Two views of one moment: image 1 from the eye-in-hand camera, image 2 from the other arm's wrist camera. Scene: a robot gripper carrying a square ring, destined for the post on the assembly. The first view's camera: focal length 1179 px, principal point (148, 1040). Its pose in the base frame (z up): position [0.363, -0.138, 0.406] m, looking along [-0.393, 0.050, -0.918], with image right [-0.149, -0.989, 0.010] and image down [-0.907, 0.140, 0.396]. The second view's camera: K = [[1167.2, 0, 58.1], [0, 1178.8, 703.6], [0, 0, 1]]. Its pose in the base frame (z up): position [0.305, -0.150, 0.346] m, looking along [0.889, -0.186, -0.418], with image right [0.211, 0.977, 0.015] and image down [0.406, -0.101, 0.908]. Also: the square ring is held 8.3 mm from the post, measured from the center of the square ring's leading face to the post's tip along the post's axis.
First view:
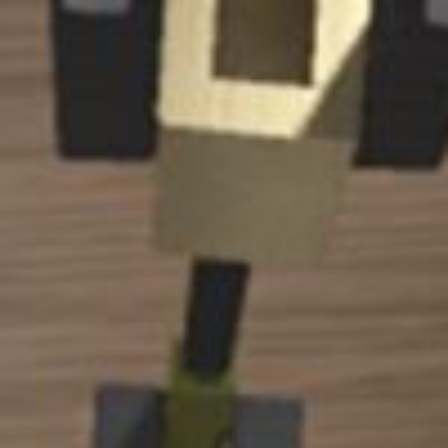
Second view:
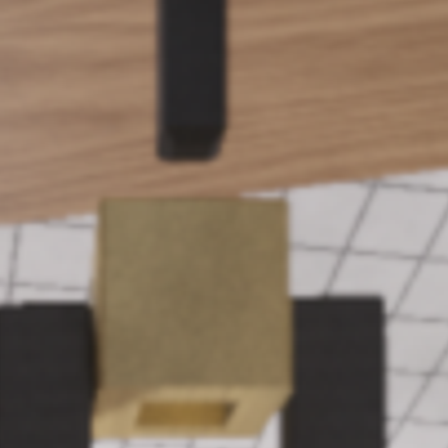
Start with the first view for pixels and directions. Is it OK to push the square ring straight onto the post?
Yes. It's lined up and straight, so guide it straight on.
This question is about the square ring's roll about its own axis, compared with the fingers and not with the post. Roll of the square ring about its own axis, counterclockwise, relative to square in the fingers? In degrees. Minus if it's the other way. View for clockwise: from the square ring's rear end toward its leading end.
-4
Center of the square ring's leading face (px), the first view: (241, 175)
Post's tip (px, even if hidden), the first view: (225, 232)
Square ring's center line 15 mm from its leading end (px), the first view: (260, 62)
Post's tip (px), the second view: (191, 154)
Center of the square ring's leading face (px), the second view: (183, 237)
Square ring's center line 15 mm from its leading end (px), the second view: (184, 381)
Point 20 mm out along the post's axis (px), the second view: (192, 347)
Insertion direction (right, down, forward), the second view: [0.00, -1.00, 0.03]
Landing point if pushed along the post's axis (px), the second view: (182, 157)
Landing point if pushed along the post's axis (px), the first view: (232, 227)
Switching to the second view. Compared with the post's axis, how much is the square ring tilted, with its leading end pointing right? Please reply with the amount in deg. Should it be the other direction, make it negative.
0
